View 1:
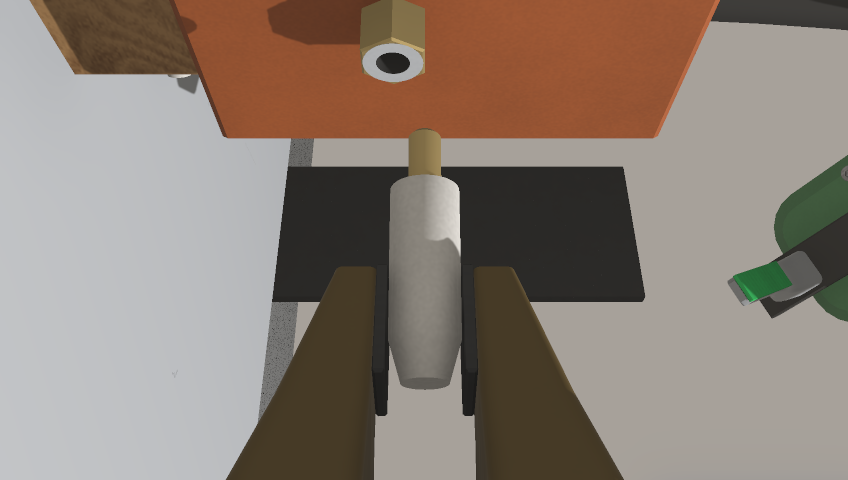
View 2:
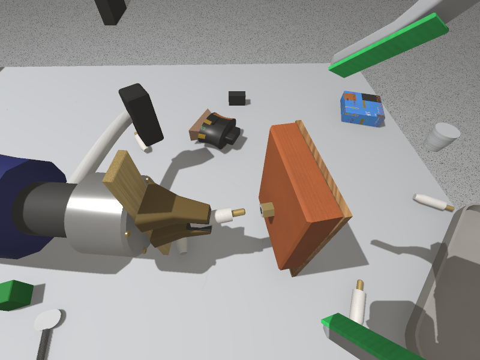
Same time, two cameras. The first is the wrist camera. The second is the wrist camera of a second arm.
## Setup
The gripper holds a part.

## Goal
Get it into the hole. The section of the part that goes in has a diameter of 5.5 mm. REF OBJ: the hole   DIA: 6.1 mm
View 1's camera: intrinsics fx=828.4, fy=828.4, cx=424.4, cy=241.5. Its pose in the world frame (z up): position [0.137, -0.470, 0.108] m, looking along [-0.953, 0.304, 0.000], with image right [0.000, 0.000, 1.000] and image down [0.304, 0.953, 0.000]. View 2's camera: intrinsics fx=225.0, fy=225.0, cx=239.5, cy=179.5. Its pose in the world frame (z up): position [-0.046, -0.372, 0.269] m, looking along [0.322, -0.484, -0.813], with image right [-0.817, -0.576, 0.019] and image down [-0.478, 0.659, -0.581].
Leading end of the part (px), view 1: [424, 133]
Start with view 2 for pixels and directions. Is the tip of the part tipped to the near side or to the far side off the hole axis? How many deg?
0.9° to the far side
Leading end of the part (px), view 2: [244, 211]
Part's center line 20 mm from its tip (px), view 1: [424, 240]
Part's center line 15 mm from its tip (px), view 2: [226, 214]
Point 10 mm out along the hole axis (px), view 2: [249, 212]
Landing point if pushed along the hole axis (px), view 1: [424, 66]
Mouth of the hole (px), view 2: [261, 210]
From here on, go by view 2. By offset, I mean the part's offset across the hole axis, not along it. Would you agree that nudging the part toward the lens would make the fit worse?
Yes
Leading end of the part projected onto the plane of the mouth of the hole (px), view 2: [262, 208]
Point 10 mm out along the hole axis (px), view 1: [391, 109]
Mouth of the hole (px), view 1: [392, 63]
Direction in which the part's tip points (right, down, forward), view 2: [0.97, -0.17, 0.15]
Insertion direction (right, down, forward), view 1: [0.00, -0.90, 0.44]
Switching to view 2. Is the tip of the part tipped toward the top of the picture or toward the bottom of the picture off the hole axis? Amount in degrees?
1.7° up
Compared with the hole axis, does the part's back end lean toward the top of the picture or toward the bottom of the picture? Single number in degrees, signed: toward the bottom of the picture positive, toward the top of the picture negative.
1.7
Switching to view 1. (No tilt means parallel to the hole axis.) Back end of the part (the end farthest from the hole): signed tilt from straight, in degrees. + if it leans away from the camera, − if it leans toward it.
1.9°
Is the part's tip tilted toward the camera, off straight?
Yes.
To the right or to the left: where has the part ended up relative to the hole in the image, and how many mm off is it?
To the right, 6 mm
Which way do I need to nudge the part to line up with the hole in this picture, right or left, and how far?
Left, 6 mm
